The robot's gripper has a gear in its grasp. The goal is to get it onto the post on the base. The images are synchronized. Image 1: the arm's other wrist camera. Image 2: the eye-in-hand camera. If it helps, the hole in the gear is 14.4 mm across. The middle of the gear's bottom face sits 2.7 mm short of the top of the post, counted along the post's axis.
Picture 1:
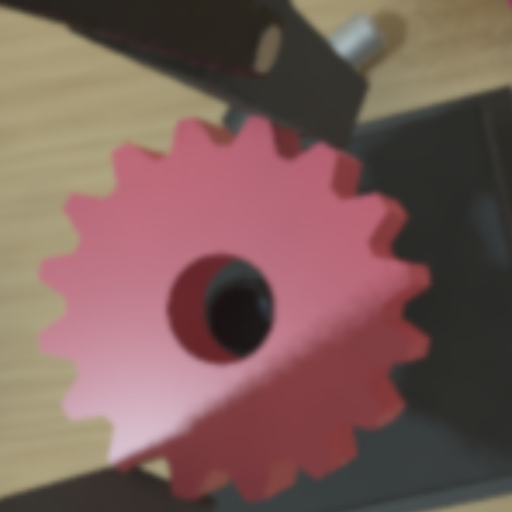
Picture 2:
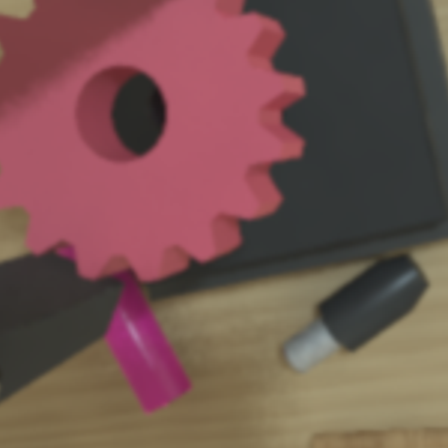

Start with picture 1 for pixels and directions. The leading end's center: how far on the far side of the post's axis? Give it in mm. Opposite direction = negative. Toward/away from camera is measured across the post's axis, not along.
-3.0
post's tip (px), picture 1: x=239, y=318
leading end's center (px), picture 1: x=253, y=308
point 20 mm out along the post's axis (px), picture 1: x=183, y=320
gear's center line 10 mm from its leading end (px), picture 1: x=229, y=309
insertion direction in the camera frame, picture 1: [0.15, -0.01, 0.99]
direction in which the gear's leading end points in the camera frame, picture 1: [0.12, -0.02, 0.99]
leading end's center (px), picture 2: x=153, y=114
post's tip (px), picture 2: x=177, y=105
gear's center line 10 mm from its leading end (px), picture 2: x=129, y=114
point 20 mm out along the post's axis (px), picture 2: x=132, y=104
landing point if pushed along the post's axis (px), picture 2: x=159, y=114
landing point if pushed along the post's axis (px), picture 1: x=260, y=308

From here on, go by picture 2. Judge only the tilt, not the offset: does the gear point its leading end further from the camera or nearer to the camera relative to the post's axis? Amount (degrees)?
nearer, 1°

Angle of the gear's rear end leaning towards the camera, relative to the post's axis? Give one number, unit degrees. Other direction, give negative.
-1
